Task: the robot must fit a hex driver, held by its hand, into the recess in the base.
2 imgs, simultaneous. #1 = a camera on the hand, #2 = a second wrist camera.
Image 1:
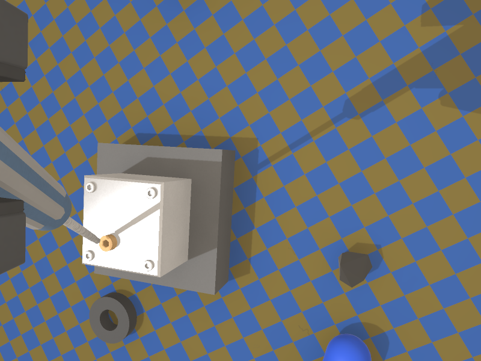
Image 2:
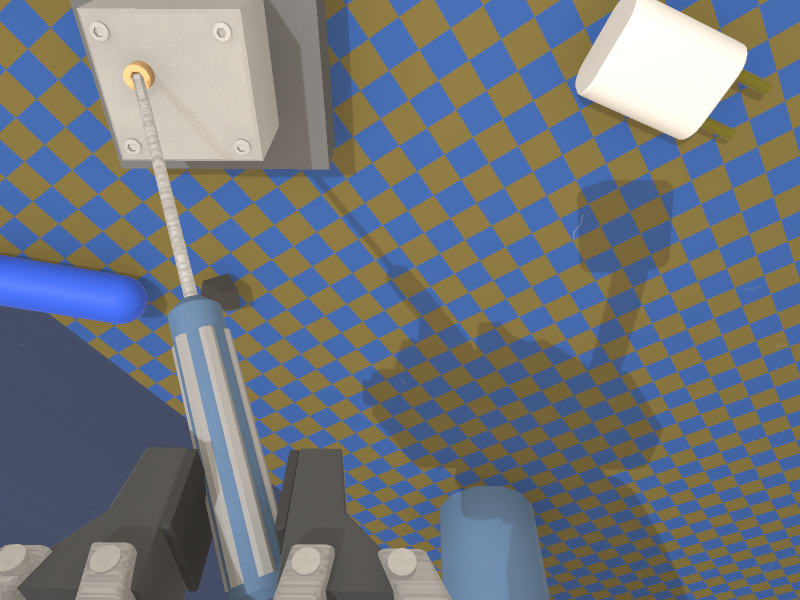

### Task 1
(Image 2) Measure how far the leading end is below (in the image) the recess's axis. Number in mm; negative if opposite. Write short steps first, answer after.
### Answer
Leading end at x=137, y=77, recess at x=136, y=78
Gap along the axis ≈ 4.0 mm
Pushed straight in, it lands at x=142, y=72
Its miss has a component of 5.7 px toward the top of the picture
Scale that way ≈ 3.69 px/mm
Offset = 5.7 / 3.69 = 1.5 mm
Answer: -1.5
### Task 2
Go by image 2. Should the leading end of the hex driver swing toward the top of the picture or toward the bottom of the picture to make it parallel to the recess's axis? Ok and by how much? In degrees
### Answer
26 deg down
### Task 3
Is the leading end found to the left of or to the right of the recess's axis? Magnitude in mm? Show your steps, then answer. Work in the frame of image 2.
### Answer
Leading end at x=137, y=77, recess at x=136, y=78
Gap along the axis ≈ 4.0 mm
Pushed straight in, it lands at x=142, y=72
Its miss has a component of 7.4 px to the right
Scale that way ≈ 3.47 px/mm
Offset = 7.4 / 3.47 = 2.1 mm
Answer: 2.1 mm right
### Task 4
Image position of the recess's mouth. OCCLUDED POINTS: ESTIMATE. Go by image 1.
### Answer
x=105, y=243
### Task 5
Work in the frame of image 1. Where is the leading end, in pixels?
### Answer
x=97, y=240
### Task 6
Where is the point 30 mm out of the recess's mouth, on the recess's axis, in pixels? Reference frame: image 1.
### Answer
x=56, y=260
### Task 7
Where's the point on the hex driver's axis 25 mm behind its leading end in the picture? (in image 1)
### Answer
x=86, y=233
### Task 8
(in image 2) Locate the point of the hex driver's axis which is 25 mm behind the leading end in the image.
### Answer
x=154, y=144
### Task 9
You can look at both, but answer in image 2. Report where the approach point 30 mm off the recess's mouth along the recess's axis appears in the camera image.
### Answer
x=92, y=116
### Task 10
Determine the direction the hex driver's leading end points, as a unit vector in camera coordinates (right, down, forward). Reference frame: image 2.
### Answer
[-0.34, -0.86, 0.38]
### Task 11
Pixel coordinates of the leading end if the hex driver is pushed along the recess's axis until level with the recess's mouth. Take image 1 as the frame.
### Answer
x=102, y=239
